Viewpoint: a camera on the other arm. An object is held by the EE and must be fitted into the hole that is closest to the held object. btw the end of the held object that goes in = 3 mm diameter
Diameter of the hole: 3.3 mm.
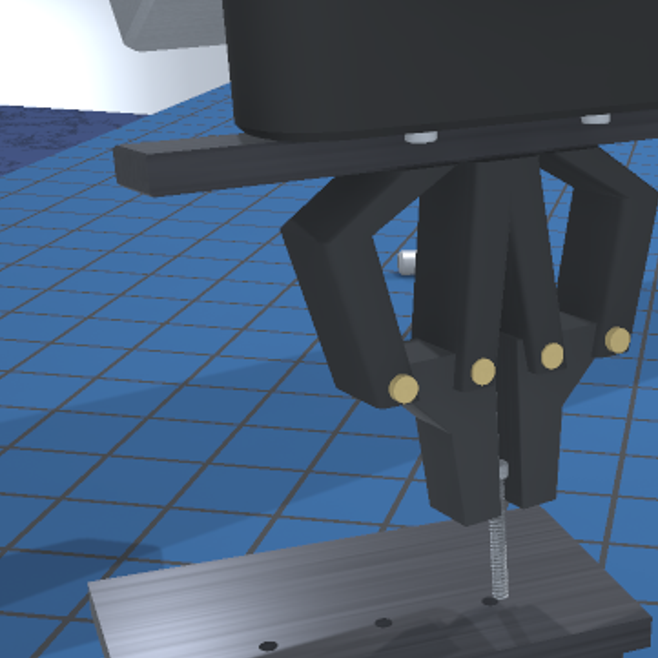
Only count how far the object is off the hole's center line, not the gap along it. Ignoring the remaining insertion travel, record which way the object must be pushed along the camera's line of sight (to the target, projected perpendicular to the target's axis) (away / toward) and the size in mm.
Away, 1.9 mm

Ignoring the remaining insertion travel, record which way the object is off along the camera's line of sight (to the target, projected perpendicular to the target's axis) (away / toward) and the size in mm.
Toward, 1.9 mm

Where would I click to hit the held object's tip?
(500, 596)

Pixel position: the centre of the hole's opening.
(490, 601)

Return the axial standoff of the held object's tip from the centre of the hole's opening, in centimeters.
0.21 cm

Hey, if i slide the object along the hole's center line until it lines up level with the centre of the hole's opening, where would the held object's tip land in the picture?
(500, 606)

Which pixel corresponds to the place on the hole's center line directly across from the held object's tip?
(490, 591)
